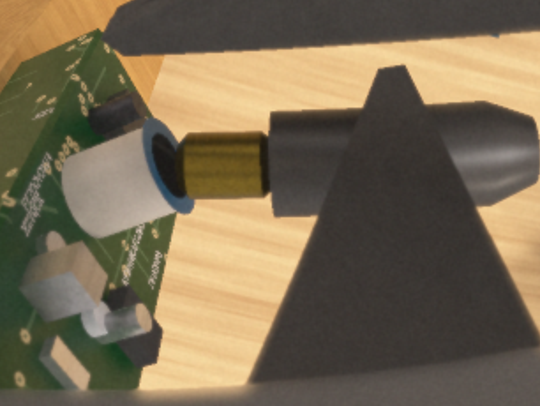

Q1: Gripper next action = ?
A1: Tilt the gripped part's back end 20° toward the top of the picture and 10° toward the viewer, pivoting on its tip. Move the gripped part 0.6 mm toward the top of the picture. Then guide it straight in.
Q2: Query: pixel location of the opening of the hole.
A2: (169, 165)
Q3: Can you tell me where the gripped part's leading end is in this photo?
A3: (180, 165)
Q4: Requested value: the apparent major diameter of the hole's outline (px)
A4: 70 px
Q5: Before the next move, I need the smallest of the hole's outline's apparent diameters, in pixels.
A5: 26 px
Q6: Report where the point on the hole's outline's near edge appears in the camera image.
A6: (156, 170)
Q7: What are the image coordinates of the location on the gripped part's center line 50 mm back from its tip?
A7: (514, 151)
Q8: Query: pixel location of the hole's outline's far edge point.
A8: (181, 161)
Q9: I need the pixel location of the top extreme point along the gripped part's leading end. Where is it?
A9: (179, 142)
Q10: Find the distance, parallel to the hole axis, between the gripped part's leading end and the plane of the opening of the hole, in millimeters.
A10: 1.5 mm
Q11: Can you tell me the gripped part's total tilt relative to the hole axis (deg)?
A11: 22°
